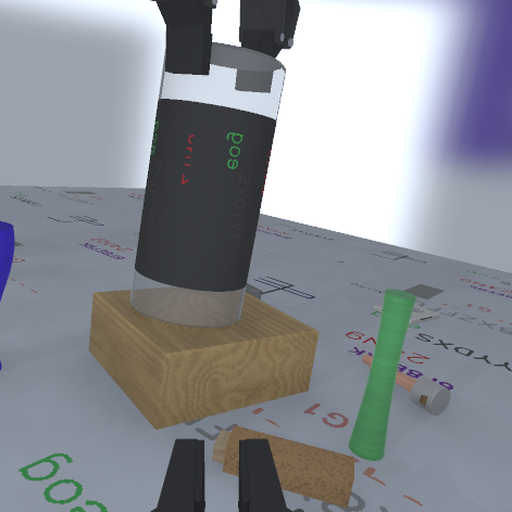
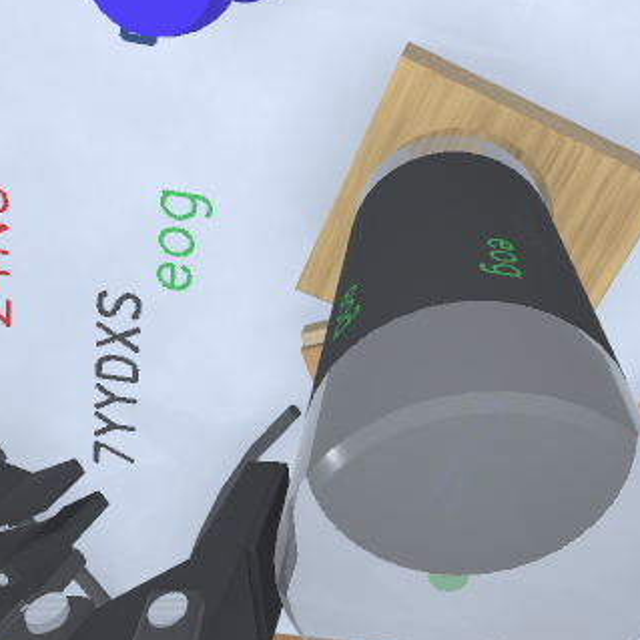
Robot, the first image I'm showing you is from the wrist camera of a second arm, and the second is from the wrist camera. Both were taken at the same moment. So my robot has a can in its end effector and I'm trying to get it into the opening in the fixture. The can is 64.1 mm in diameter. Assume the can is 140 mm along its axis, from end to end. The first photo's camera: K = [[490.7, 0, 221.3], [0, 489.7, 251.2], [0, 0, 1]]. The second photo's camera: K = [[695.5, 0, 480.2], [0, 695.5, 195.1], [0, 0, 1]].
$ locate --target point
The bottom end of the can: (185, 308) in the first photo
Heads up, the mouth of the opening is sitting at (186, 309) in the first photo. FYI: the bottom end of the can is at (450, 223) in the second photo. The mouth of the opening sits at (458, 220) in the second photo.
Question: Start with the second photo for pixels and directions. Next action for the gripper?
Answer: Swing the can's back end 3 degrees to the left, pivoting on its leading end. Move the can 2.8 mm to the right and 0.7 mm nearer to the camera. Then slide it straight in.
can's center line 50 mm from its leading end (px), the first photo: (199, 224)
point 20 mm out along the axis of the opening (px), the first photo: (190, 277)
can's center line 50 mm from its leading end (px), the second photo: (457, 293)
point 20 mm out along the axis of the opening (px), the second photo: (459, 243)
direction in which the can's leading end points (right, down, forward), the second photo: [-0.08, -0.35, 0.94]
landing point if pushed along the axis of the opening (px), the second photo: (450, 222)
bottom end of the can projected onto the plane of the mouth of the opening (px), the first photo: (185, 311)
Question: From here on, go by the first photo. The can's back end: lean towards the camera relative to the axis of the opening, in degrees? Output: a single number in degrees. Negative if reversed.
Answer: -2
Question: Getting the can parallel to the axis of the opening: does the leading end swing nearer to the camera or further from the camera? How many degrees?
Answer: further, 2 degrees
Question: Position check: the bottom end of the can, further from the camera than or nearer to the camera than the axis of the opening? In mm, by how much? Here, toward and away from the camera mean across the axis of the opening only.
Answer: nearer, 2.8 mm
